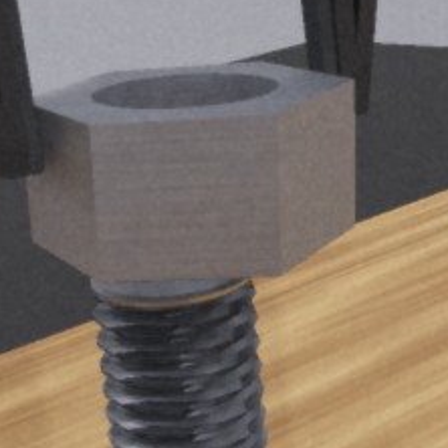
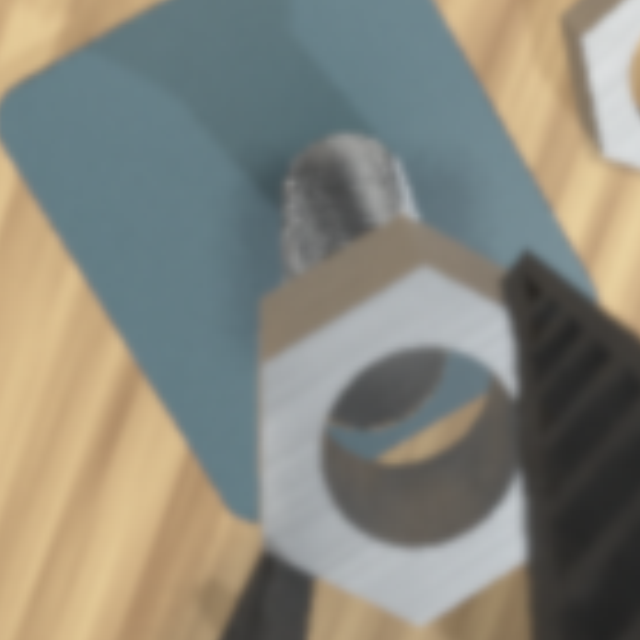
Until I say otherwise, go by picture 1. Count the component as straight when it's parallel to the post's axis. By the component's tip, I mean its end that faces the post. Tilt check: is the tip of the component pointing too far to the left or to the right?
left
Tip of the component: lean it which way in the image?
Right
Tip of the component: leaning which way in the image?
Left
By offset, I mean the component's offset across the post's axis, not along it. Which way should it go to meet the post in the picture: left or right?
Left
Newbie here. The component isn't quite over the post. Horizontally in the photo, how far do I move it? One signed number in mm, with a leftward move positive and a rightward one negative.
+3.3 mm
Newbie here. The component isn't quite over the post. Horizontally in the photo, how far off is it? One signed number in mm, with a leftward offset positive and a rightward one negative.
-3.3 mm
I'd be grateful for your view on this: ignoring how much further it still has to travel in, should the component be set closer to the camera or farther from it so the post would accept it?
farther
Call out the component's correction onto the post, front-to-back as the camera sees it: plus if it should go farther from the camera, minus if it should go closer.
+2.5 mm
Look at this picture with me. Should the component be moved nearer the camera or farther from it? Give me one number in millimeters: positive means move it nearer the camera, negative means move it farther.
-2.5 mm
